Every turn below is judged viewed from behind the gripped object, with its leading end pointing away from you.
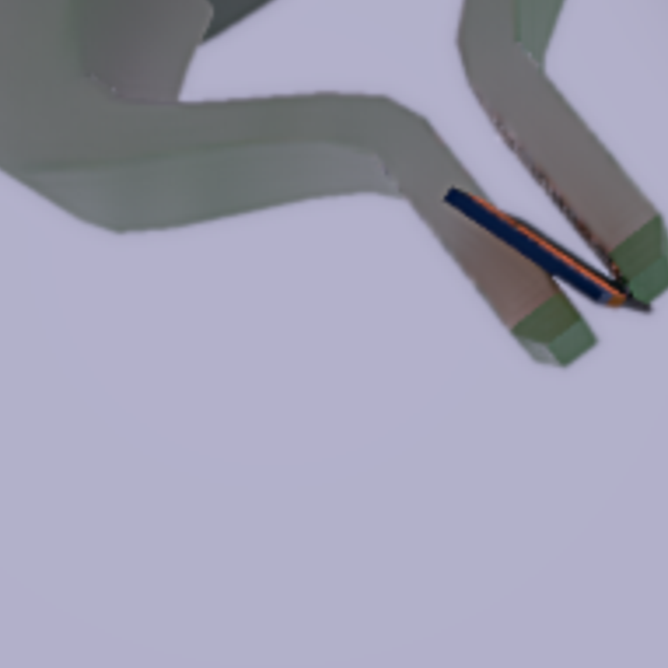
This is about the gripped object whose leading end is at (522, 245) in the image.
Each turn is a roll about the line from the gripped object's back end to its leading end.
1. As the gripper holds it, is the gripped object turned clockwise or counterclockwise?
clockwise
